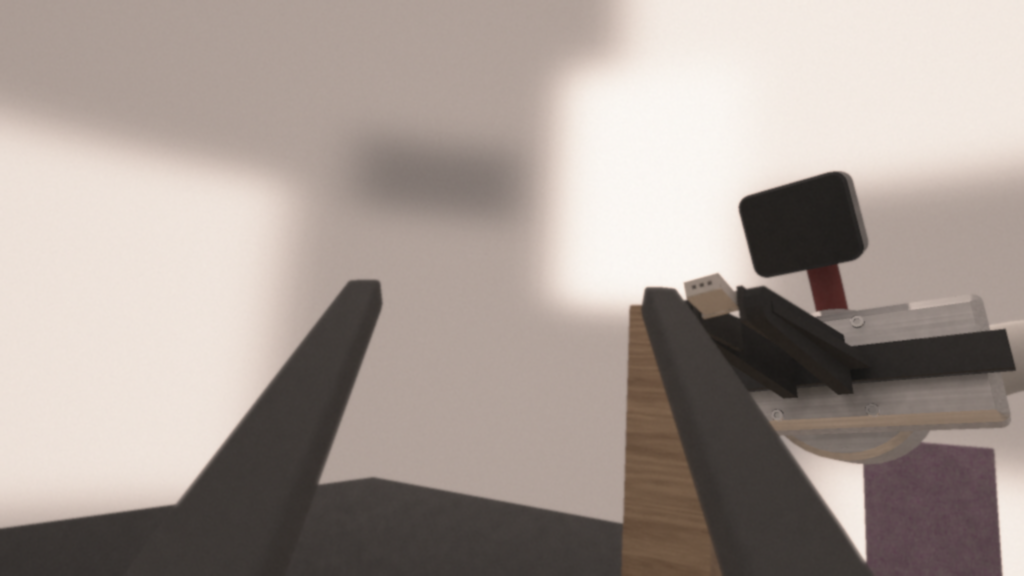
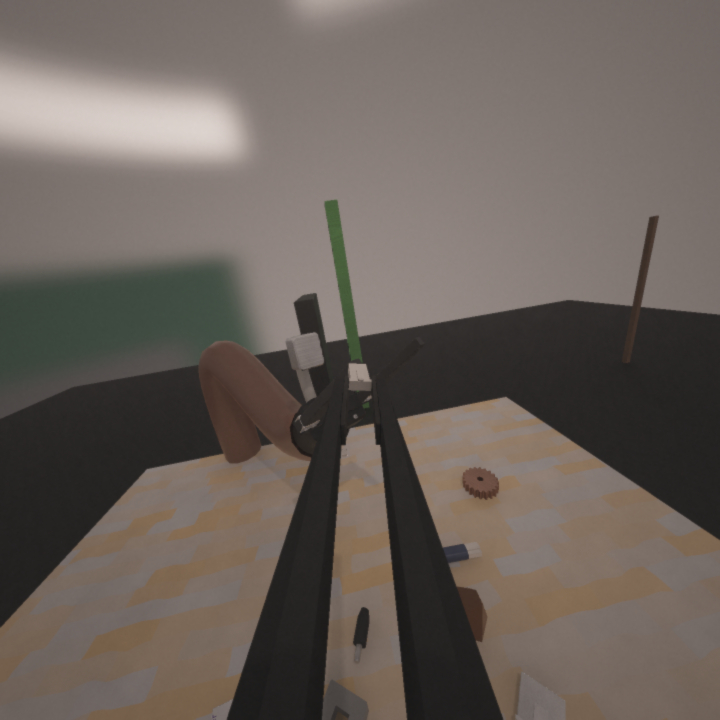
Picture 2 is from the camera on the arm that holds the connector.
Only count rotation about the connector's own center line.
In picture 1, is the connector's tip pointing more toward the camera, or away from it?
Toward

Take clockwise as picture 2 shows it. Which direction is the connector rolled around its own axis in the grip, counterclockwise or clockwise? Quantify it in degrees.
7° clockwise
